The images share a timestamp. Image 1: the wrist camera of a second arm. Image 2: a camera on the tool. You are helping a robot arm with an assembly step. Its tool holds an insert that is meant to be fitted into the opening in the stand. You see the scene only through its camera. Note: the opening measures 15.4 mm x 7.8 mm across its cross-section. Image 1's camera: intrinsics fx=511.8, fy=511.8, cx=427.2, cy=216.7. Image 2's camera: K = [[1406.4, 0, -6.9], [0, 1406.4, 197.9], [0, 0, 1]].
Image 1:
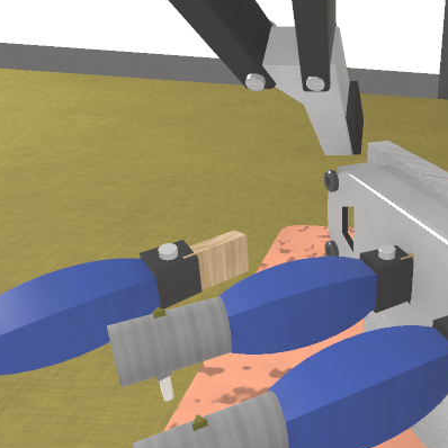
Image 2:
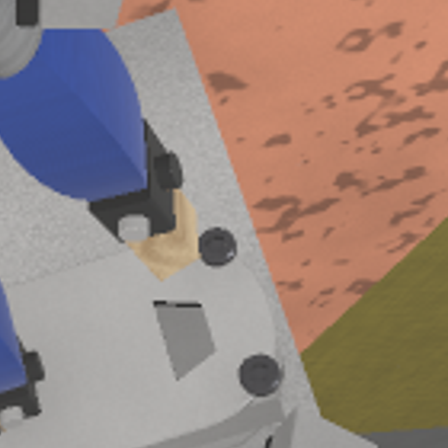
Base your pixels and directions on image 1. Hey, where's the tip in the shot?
[242, 247]

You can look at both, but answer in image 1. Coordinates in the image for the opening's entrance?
[347, 224]

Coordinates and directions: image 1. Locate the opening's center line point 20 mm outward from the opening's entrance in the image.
[283, 238]

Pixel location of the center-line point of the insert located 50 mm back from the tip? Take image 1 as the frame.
[25, 329]

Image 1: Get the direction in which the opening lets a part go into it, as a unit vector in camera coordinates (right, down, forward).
[0.82, -0.19, 0.55]

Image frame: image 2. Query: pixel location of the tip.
[178, 239]

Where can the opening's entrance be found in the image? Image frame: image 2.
[186, 333]

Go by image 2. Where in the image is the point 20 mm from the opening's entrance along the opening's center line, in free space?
[168, 286]

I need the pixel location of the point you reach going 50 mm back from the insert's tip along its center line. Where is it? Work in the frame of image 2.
[37, 69]

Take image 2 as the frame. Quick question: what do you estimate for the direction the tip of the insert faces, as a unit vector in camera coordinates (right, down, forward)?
[0.45, 0.44, 0.78]

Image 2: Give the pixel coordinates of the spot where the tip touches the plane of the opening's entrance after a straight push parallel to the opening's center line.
[204, 317]

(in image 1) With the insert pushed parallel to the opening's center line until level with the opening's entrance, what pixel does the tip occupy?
[342, 225]

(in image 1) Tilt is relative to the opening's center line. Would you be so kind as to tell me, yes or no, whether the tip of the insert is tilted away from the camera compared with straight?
Yes

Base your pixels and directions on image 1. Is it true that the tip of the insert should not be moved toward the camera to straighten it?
No

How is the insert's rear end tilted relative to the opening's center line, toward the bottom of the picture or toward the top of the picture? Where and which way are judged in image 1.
Down

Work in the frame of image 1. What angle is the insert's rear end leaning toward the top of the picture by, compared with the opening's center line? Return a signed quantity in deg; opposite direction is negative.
-9

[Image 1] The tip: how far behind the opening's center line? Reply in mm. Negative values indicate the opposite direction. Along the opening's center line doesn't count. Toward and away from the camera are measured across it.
4.2

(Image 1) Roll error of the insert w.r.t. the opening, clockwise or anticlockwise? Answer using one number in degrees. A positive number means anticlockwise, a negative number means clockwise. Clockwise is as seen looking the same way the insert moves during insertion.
-12

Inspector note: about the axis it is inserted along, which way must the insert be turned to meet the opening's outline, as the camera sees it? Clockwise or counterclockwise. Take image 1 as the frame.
counterclockwise
